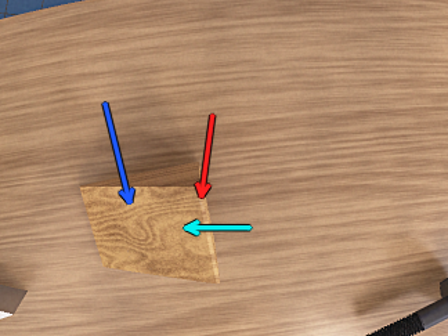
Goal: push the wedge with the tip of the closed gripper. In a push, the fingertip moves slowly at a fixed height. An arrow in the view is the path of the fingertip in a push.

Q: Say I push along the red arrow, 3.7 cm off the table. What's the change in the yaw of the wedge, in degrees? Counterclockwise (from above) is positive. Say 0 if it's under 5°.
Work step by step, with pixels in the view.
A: The push goes from (212, 115) to (201, 195).
In the view, it goes mostly down.
The center of mass is at (164, 222). Projected to the push's height, it's at (162, 236).
The push's line passes right of the center of mass.
Pushing down, right of the center of mass, turns it clockwise.
Answer: -14
